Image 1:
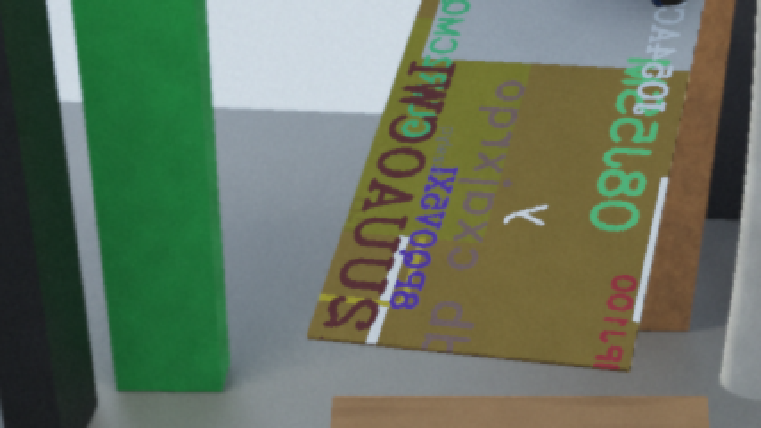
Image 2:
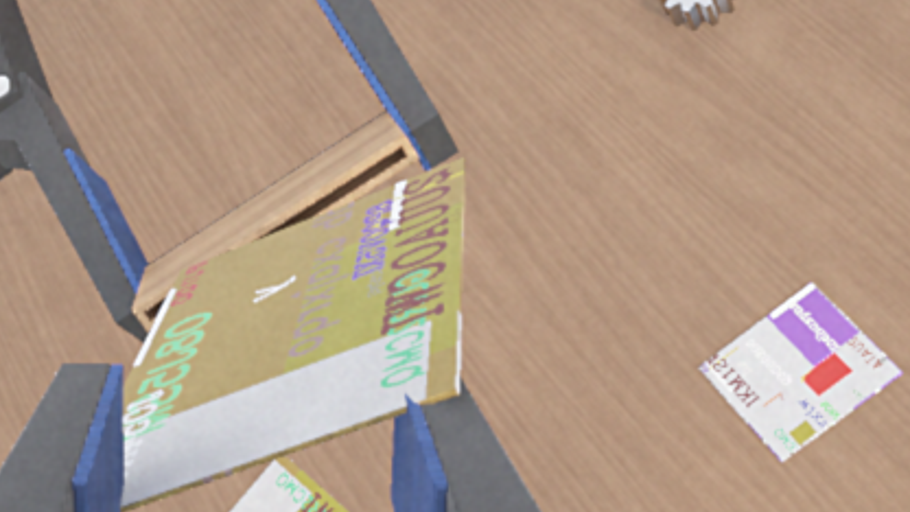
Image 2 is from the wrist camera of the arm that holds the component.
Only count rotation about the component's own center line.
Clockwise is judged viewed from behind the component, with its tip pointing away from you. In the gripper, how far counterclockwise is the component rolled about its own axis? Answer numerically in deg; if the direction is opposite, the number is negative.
26
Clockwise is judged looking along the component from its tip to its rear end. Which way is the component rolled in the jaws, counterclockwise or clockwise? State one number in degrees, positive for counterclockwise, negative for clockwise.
-26
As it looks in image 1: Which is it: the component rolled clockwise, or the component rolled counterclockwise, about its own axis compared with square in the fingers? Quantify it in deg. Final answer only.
Clockwise, 26°
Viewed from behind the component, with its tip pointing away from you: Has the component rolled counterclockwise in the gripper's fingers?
Yes
